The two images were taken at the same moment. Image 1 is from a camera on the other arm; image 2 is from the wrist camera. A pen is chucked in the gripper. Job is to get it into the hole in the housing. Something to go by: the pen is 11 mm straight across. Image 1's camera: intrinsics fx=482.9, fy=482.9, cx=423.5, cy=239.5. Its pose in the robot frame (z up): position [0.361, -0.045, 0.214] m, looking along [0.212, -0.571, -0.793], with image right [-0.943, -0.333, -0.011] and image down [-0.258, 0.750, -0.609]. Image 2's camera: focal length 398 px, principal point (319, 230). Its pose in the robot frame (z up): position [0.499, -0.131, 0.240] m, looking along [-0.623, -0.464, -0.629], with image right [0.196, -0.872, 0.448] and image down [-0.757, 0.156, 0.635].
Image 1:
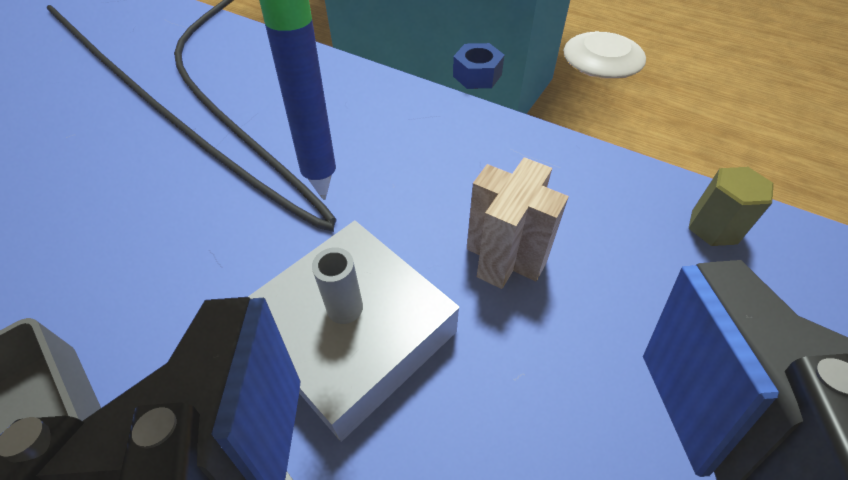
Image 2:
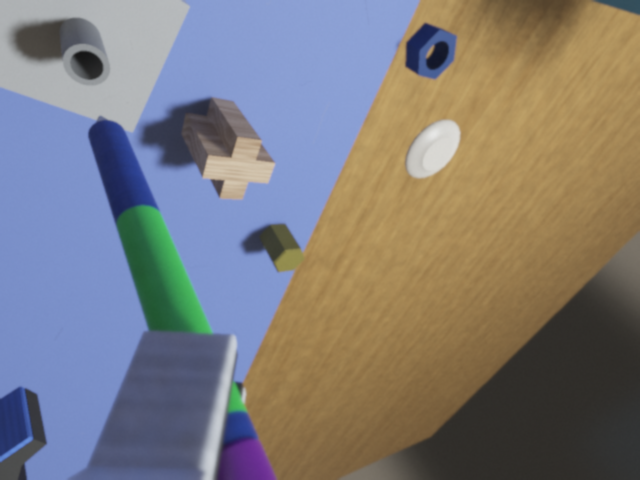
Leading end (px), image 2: (100, 116)

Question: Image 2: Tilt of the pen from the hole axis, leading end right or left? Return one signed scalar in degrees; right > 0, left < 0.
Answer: -3

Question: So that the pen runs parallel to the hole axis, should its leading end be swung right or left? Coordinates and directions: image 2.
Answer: Right
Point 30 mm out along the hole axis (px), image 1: (318, 214)
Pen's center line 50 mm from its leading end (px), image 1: (295, 55)
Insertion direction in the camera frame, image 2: [-0.45, -0.63, 0.63]

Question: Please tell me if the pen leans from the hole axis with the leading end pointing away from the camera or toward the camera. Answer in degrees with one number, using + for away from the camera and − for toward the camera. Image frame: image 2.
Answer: 0
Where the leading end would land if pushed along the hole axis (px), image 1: (341, 264)
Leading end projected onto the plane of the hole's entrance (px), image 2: (90, 73)
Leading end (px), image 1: (324, 199)
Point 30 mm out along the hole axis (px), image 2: (94, 97)
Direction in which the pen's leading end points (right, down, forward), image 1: [-0.01, 0.65, 0.76]

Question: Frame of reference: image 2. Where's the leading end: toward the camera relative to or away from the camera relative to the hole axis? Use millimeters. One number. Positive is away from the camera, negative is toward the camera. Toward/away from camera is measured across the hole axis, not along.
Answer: +3.3

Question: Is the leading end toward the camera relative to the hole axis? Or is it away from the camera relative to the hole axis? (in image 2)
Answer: Away
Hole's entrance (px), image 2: (87, 65)
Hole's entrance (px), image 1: (332, 264)
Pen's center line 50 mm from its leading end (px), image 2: (132, 202)

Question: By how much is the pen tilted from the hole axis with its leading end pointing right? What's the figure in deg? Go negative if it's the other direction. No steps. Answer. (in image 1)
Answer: -2

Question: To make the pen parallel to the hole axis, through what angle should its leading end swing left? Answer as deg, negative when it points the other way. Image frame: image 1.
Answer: -2
